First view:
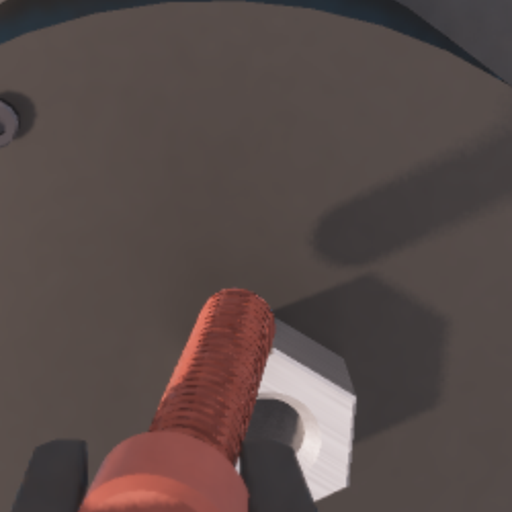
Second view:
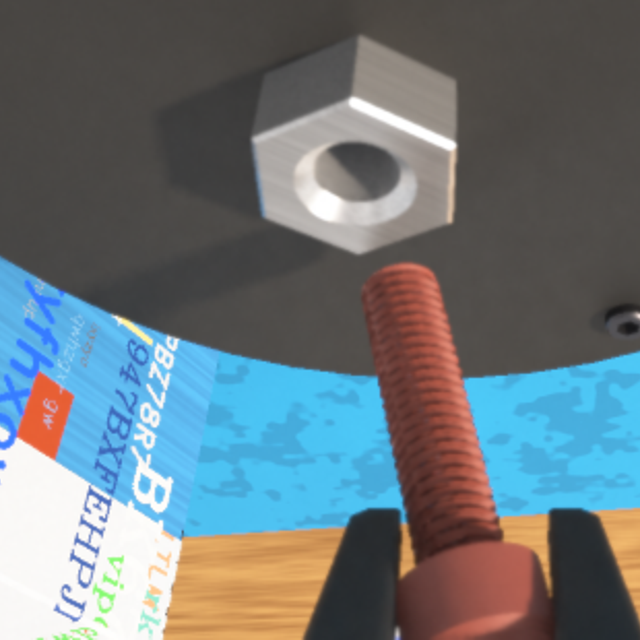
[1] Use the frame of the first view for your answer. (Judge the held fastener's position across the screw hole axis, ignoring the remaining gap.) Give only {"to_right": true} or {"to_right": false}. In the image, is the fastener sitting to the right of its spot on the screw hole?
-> {"to_right": false}
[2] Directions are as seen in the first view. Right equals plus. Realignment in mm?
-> 1.1 mm
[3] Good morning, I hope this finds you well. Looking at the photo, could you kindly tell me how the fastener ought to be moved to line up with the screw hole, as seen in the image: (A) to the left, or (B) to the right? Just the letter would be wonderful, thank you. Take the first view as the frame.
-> B
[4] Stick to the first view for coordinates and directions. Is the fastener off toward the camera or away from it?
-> toward
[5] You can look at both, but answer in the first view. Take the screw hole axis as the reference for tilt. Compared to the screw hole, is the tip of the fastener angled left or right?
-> Right.
